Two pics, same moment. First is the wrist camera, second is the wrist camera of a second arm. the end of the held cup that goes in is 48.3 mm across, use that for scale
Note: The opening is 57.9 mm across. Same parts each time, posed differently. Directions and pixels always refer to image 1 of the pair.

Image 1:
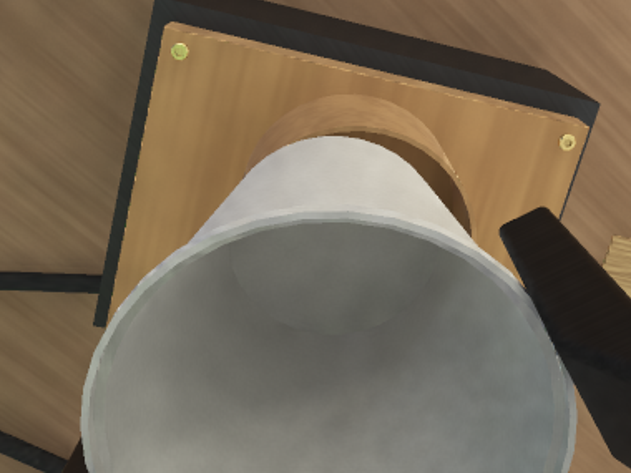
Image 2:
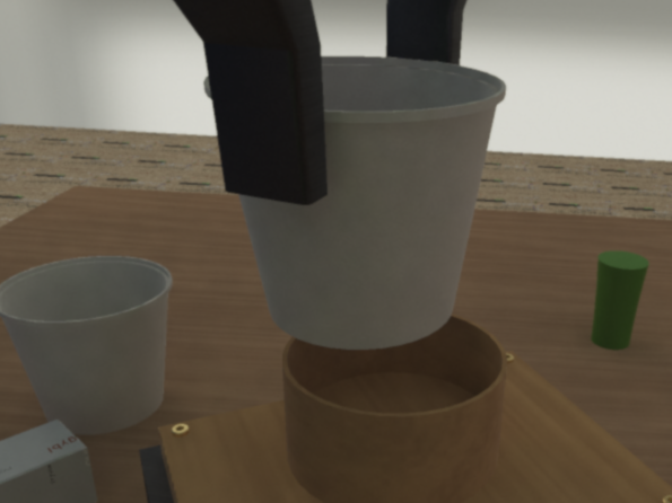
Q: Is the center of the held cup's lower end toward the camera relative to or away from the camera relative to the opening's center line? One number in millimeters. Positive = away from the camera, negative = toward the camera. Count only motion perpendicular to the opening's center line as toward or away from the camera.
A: -8.5

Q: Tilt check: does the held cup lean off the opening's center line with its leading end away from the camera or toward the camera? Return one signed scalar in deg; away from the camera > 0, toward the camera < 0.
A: -1
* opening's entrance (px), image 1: (353, 245)
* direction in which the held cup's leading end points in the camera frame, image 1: [-0.01, -0.25, 0.97]

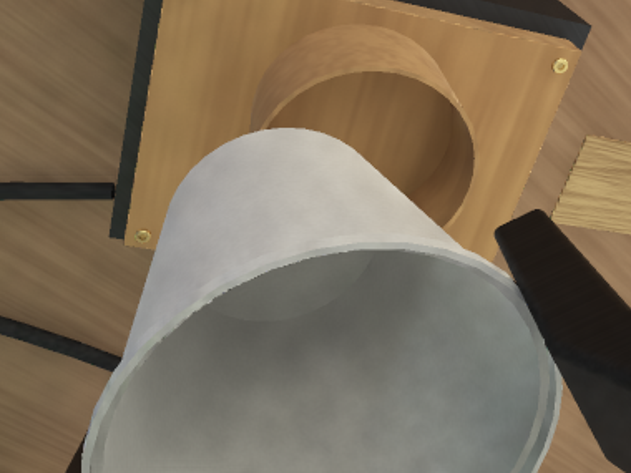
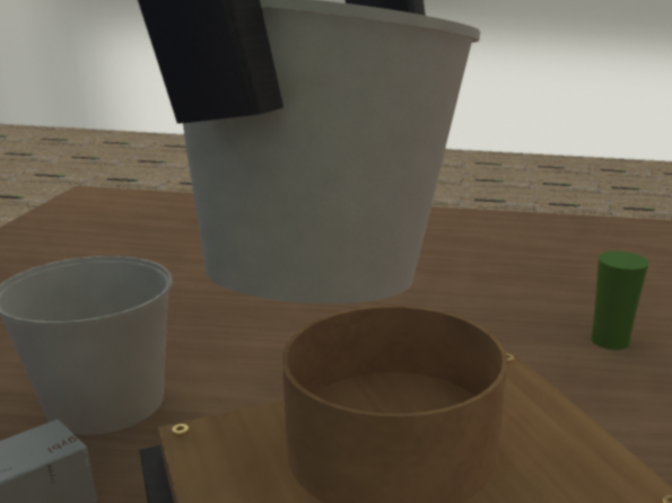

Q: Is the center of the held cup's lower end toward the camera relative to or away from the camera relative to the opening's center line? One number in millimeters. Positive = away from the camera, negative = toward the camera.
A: -6.8

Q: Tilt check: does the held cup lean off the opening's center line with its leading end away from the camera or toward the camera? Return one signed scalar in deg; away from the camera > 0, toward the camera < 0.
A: 3
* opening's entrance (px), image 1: (365, 173)
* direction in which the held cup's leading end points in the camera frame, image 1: [-0.24, -0.34, 0.91]

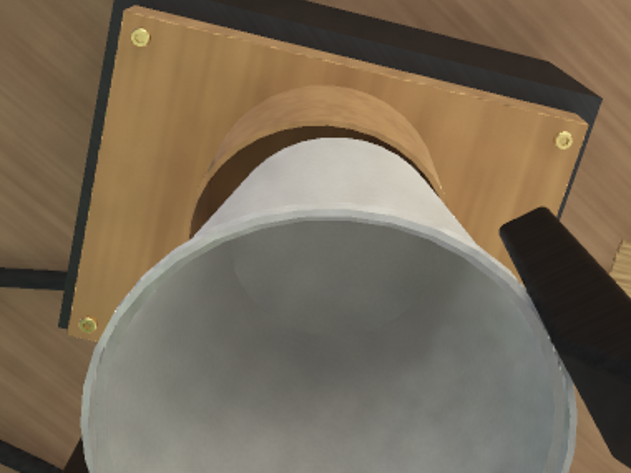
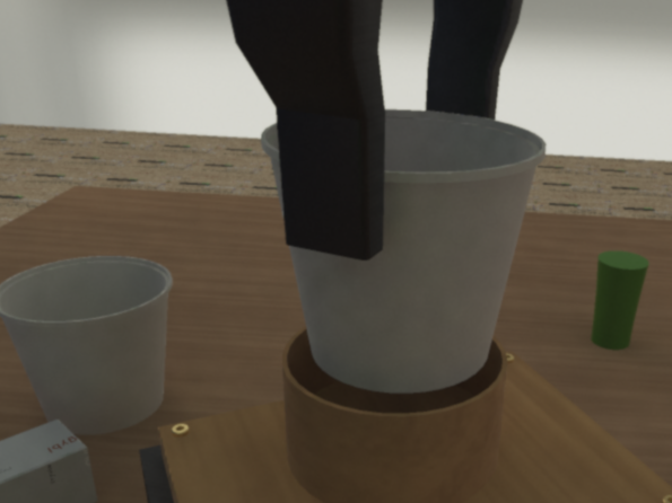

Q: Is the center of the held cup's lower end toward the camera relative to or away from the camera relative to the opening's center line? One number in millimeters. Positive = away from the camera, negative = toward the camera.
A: -2.4

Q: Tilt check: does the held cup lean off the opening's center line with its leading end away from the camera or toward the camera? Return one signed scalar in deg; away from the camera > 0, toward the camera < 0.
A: 0
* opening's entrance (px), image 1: (319, 250)
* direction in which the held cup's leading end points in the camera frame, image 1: [-0.01, -0.24, 0.97]

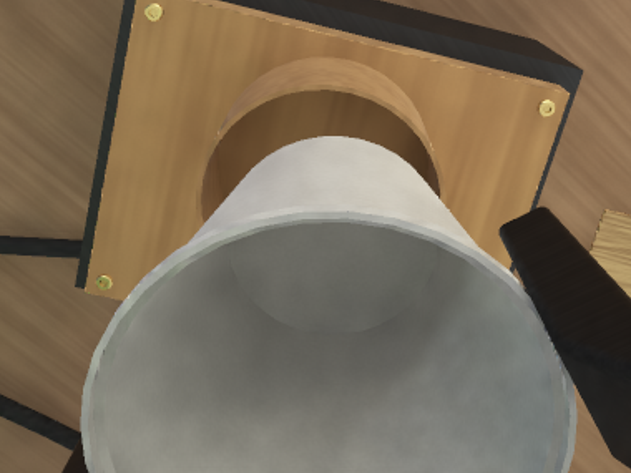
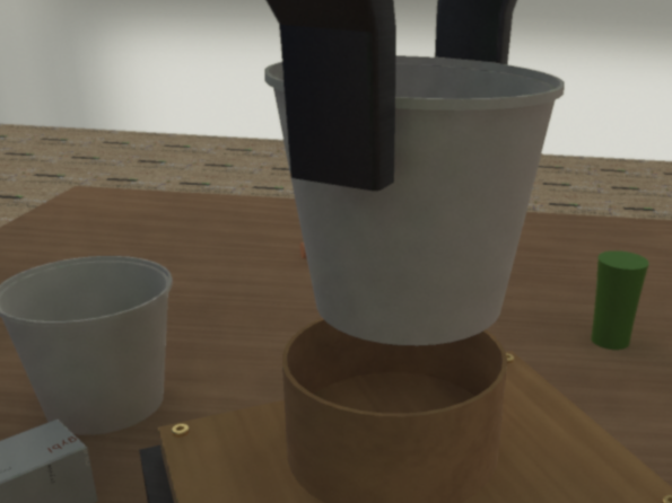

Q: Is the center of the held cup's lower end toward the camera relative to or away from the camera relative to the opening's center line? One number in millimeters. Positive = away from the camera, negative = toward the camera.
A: 1.2

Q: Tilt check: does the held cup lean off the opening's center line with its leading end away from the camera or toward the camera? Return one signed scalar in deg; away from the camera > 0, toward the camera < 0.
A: 0
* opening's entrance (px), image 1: (321, 205)
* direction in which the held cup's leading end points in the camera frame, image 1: [-0.01, -0.25, 0.97]
